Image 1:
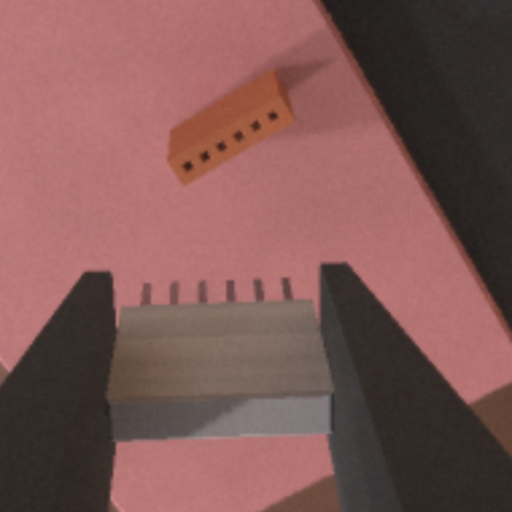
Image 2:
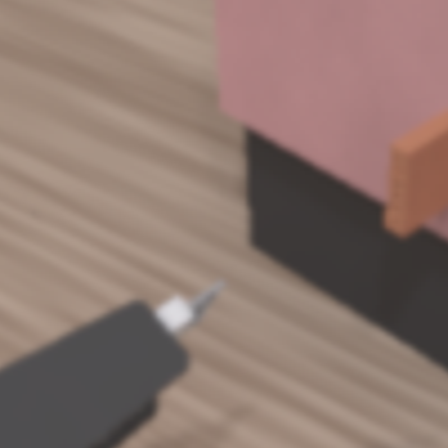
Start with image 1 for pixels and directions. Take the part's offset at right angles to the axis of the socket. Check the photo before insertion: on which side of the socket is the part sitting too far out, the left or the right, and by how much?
The left, 2.2 mm
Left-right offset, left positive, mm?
2.2 mm
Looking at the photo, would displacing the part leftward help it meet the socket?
No
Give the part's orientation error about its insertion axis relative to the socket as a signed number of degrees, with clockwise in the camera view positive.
30°
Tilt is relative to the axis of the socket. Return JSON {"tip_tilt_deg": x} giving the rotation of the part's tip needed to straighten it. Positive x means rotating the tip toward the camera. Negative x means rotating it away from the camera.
{"tip_tilt_deg": 2}
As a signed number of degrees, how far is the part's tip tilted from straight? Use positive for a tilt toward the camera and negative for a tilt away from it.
-2°
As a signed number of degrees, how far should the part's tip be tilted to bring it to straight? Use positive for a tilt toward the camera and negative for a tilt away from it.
+2°
